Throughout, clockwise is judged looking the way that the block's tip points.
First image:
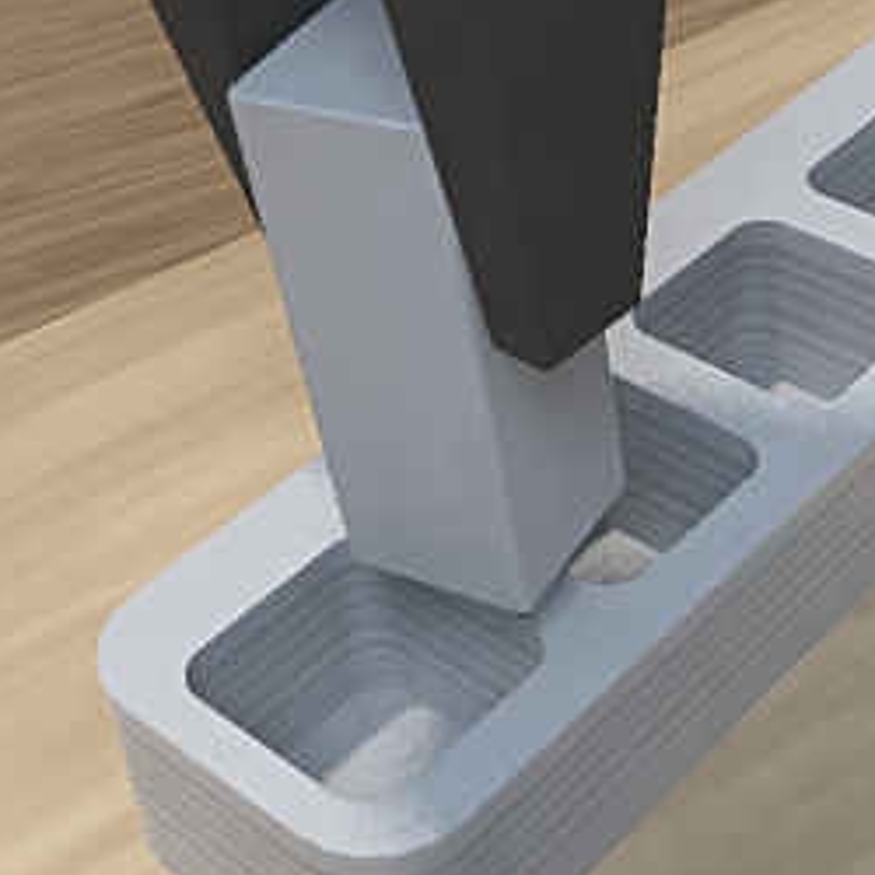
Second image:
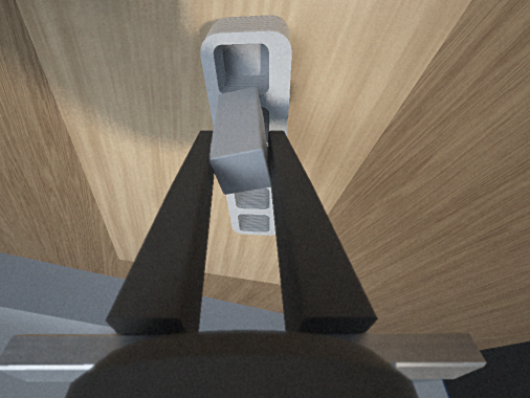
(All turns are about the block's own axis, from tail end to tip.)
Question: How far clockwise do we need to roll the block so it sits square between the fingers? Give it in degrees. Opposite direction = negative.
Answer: 14
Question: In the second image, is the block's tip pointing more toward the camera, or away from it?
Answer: away
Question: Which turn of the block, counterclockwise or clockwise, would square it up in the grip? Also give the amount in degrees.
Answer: 14 degrees clockwise
